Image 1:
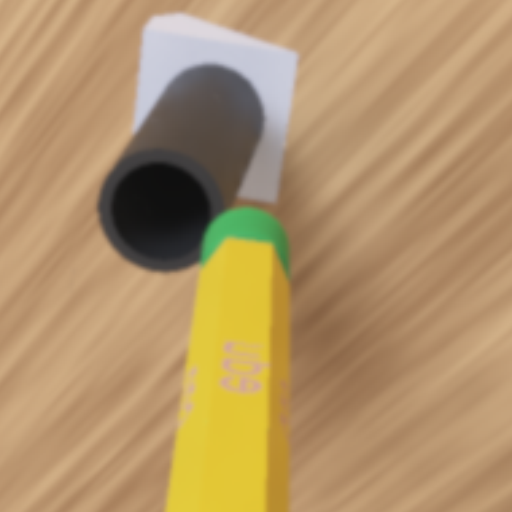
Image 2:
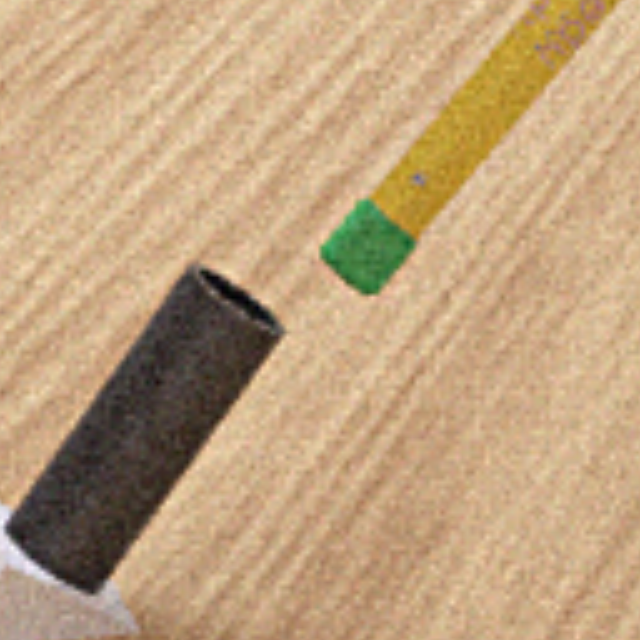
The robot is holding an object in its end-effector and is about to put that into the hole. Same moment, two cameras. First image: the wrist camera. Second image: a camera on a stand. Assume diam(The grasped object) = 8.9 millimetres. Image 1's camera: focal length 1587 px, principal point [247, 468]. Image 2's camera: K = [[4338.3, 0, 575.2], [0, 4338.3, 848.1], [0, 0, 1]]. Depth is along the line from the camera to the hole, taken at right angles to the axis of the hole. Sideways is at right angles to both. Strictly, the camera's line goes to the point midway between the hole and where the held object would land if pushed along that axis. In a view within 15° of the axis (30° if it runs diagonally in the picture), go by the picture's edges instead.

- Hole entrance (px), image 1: [161, 212]
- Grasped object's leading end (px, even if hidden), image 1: [246, 246]
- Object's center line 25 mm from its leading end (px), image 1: [240, 338]
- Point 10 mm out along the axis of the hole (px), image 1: [145, 242]
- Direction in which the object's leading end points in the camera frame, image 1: [0.02, -0.46, 0.89]
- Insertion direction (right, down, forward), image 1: [0.12, -0.46, 0.88]
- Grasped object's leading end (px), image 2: [343, 277]
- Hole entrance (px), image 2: [237, 298]
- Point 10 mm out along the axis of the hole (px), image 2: [286, 230]
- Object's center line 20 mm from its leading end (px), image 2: [451, 149]
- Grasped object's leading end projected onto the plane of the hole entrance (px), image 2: [302, 333]
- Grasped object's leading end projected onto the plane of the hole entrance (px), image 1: [256, 220]

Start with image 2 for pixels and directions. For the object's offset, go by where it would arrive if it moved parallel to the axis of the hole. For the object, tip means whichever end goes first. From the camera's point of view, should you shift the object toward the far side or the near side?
The near side

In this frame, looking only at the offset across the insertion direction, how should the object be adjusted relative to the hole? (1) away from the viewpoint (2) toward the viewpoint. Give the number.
2

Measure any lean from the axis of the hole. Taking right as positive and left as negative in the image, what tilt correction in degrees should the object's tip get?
4°

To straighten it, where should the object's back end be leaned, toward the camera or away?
It should be leaned toward the camera.
